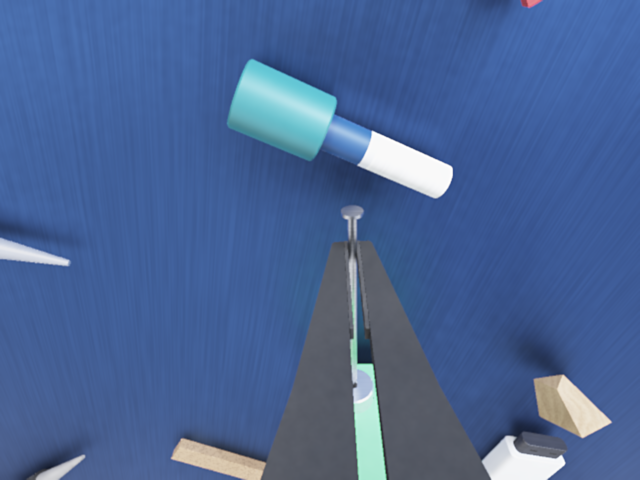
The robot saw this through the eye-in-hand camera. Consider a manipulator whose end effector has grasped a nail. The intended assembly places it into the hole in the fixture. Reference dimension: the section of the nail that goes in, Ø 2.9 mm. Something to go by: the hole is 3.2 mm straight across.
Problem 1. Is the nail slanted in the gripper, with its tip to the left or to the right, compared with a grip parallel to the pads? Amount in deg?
0°
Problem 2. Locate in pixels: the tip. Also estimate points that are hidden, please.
(353, 384)
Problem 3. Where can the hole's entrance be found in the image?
(353, 384)
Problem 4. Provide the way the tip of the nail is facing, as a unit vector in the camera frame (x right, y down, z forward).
[0.05, 0.83, 0.56]
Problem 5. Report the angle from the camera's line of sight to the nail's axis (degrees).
36°
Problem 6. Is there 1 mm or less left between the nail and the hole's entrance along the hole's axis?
Yes
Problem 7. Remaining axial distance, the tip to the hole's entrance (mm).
0.2 mm
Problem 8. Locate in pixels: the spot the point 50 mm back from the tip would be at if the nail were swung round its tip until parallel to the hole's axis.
(352, 288)
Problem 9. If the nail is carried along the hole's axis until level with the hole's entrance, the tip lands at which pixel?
(353, 384)
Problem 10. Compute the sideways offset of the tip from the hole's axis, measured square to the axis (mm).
0.1 mm
